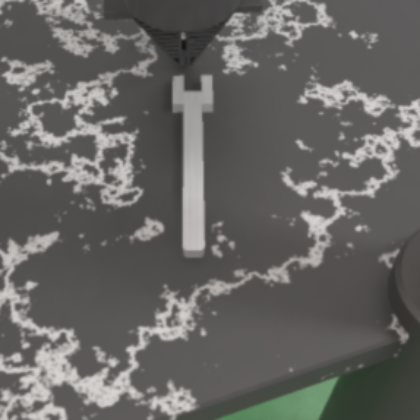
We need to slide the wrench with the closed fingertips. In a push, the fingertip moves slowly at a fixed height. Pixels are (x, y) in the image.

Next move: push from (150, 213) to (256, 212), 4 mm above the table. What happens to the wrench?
It slides, and turns counterclockwise by about 30° (seen from above).
